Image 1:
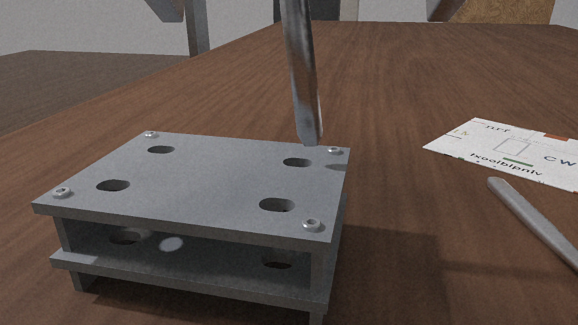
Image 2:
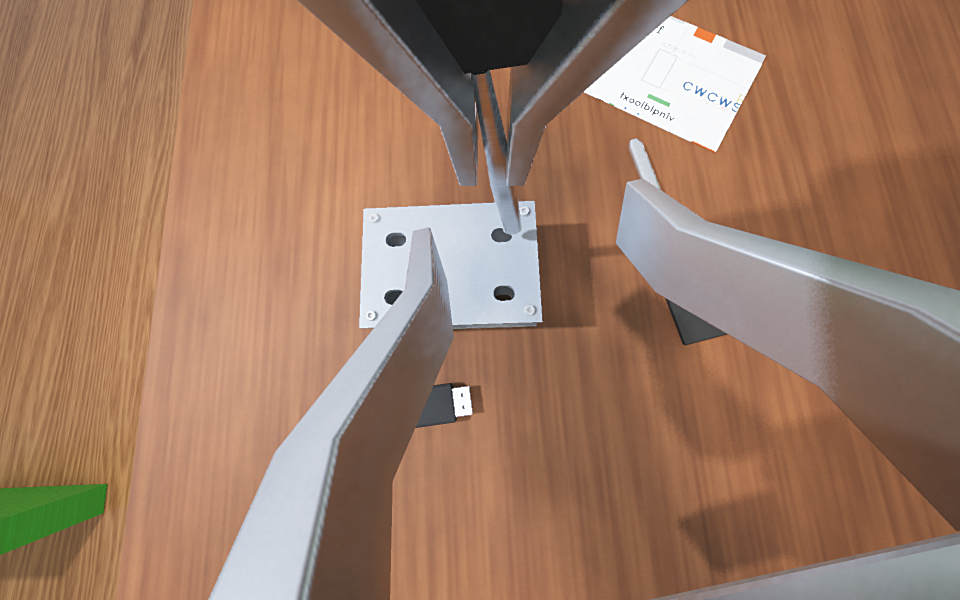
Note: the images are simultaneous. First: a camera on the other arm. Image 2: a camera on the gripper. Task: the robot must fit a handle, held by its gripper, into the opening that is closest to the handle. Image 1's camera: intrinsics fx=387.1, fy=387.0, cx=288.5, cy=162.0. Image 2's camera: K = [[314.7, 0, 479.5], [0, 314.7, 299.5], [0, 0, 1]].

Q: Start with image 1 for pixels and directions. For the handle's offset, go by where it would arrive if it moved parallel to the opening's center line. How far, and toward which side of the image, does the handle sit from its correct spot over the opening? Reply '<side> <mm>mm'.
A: right 4.5mm
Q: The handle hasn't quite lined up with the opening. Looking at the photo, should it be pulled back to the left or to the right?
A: It should be pulled back to the left.
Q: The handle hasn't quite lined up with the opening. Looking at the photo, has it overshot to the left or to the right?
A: It has overshot to the right.
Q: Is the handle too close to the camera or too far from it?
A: Too close
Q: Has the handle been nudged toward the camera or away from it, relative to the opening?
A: Toward it
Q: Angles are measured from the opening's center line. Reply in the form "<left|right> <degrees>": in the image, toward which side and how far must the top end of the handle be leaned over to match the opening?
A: right 7.9
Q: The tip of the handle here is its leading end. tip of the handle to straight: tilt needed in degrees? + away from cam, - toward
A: +1.7°
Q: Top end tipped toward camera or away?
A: away
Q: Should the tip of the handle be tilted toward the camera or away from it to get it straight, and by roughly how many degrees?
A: Away from the camera, 1.7°
